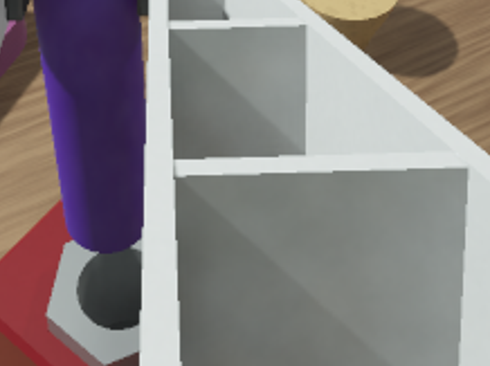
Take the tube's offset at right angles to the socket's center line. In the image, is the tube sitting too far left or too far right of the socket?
Left
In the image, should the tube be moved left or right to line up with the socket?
Right
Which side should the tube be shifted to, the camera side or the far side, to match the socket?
The camera side, 1 mm.
